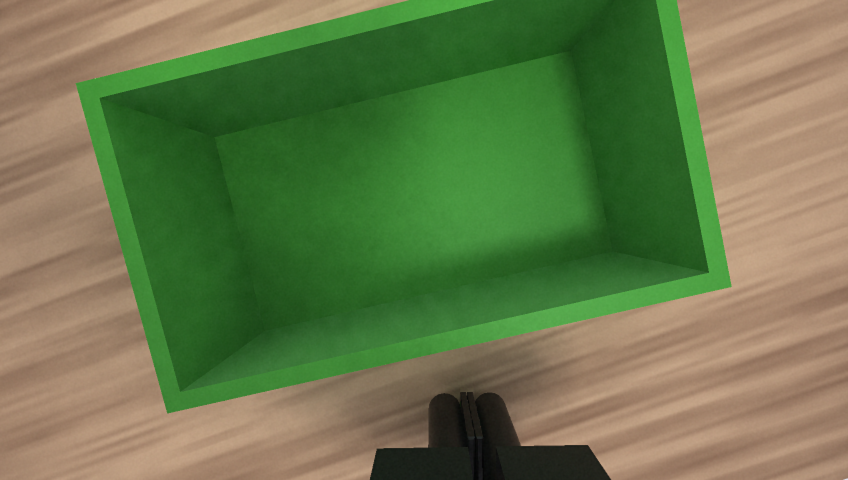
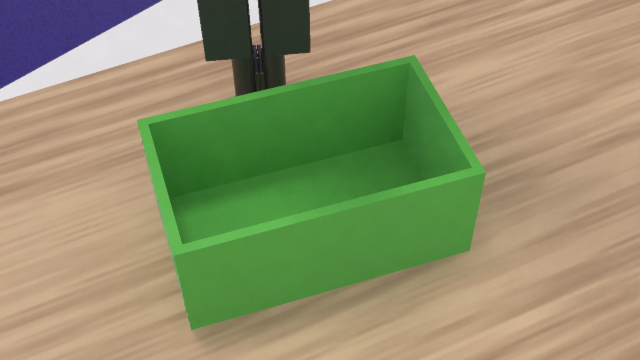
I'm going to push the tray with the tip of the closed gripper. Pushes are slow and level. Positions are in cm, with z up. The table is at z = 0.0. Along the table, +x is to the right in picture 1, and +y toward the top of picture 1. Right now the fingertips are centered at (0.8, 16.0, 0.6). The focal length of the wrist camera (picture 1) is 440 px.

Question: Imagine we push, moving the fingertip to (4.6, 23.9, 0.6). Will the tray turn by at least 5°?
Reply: Yes

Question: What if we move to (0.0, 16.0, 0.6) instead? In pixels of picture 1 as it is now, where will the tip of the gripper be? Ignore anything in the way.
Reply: (440, 422)
